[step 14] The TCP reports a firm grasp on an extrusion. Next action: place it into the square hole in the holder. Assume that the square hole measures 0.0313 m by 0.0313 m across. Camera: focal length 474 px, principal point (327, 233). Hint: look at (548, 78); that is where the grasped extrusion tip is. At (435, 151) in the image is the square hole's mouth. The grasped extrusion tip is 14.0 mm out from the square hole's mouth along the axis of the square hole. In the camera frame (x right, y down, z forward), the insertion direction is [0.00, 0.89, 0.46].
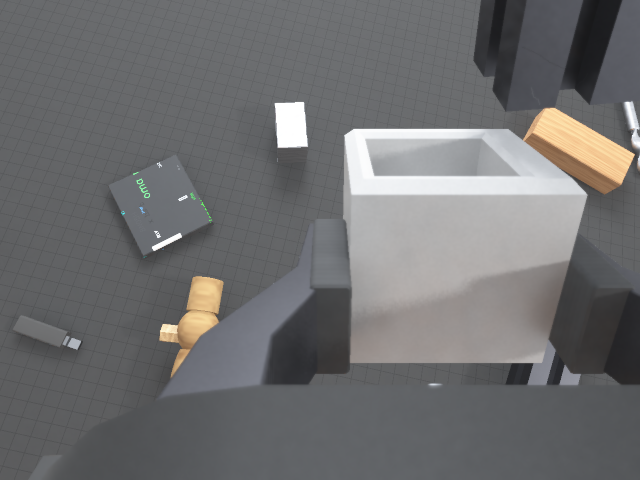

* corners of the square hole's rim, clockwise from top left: (364, 133), (482, 133), (526, 174), (375, 174)
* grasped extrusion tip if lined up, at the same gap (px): (442, 90)
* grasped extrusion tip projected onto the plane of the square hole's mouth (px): (536, 133)
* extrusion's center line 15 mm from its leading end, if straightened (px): (561, 13)

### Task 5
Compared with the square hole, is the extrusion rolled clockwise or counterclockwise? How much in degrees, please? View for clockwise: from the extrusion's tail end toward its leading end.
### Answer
counterclockwise, 1°

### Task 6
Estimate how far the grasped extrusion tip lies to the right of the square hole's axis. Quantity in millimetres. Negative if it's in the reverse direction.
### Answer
23

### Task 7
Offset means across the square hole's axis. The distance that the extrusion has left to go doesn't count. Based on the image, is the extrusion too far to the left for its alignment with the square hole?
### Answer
No

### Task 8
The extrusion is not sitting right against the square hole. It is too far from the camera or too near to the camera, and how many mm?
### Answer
Too far from the camera, by 25 mm.

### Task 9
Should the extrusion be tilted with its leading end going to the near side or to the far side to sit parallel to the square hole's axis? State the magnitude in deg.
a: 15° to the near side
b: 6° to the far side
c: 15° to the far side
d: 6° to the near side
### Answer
a

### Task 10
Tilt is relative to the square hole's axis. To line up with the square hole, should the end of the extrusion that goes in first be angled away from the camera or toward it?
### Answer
toward

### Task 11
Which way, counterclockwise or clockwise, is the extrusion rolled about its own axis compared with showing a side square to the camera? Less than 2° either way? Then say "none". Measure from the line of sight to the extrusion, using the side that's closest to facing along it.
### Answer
counterclockwise
